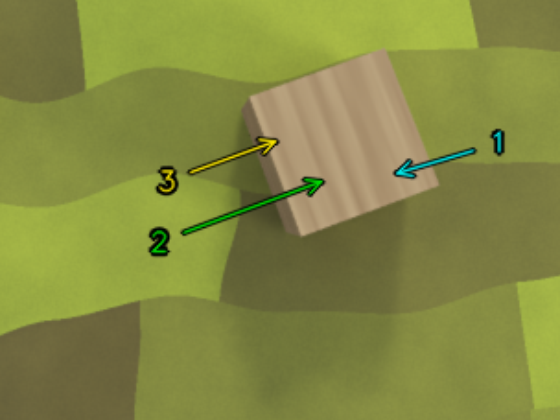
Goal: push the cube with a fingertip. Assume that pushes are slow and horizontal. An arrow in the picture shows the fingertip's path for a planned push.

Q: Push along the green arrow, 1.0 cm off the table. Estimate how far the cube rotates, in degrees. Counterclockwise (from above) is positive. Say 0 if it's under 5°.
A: 28
